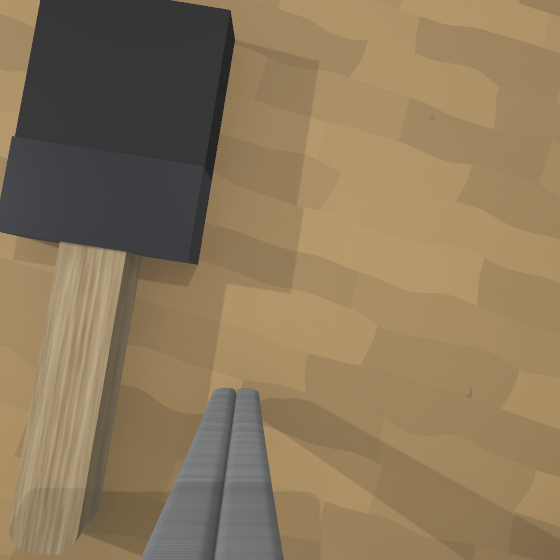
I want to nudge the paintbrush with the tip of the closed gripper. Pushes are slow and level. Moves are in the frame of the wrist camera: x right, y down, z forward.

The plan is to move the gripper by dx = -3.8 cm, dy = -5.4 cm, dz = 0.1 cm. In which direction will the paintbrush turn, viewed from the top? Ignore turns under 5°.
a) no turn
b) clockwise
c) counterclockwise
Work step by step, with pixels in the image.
The push goes from [236, 395] to [106, 208].
In the image, it goes mostly up.
The center of mass is at [108, 217].
The push's line passes through the center of mass.
Pushing up, through the center of mass, slides it with almost no turn.
Answer: a
